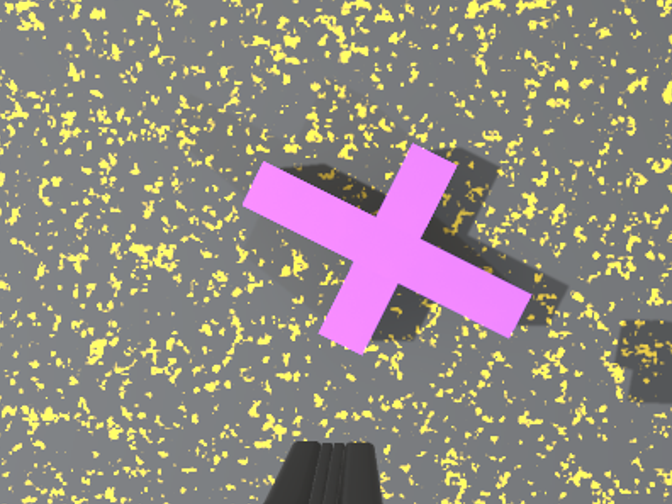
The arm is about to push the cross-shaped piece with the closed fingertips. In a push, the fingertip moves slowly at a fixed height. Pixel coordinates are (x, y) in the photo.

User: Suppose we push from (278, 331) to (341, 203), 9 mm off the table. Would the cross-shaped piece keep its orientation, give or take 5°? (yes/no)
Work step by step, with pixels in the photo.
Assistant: In the photo, it goes mostly up.
The center of mass is at (387, 248).
The push's line passes left of the center of mass.
Pushing up, left of the center of mass, turns it clockwise.
Answer: no
